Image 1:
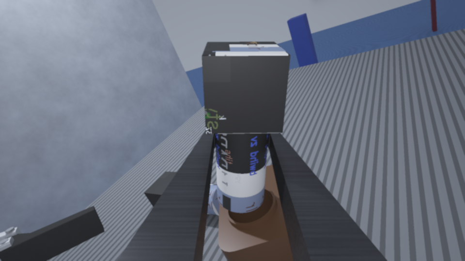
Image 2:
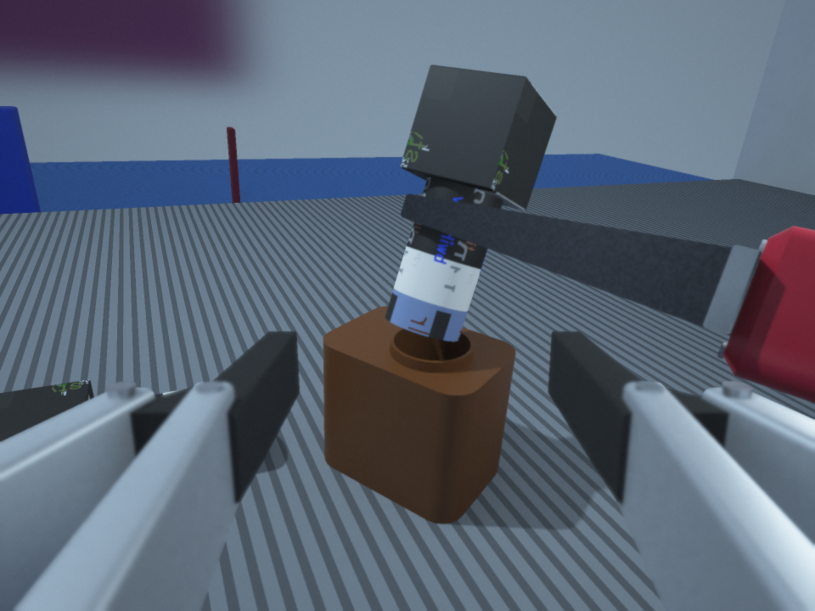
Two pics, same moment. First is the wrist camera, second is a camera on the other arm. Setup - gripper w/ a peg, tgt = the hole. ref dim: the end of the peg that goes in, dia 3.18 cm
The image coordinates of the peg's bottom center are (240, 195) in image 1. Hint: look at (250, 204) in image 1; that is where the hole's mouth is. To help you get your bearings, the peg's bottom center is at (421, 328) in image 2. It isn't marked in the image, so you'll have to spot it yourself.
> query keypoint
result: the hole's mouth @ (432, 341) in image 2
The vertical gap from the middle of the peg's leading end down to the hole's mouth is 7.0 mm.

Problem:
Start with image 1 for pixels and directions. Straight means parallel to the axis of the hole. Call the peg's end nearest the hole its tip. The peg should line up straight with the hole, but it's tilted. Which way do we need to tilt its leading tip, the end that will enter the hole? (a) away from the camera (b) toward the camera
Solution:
b
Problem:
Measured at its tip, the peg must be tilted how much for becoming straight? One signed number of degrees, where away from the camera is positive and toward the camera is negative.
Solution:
-8°
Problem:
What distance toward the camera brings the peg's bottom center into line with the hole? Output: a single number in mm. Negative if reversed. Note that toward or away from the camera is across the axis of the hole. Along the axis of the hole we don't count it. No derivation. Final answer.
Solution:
3.9
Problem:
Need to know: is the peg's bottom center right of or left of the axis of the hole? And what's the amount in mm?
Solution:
Left, 3.5 mm
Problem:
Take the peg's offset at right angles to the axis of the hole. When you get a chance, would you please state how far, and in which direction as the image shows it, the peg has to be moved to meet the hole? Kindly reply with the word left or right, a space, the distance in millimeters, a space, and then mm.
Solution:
right 3.5 mm
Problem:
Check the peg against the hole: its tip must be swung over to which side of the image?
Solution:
Right
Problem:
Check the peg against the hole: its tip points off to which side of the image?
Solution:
Left
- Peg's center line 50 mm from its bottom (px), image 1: (241, 131)
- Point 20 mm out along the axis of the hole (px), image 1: (239, 181)
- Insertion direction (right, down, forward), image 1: [0.36, 0.85, 0.39]
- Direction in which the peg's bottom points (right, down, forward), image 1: [0.00, 0.89, 0.46]
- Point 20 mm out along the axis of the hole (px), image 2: (435, 297)
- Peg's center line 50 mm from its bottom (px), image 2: (458, 210)
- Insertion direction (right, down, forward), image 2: [-0.06, 0.91, 0.41]
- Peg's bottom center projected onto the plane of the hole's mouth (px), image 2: (420, 342)
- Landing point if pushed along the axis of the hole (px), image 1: (244, 203)
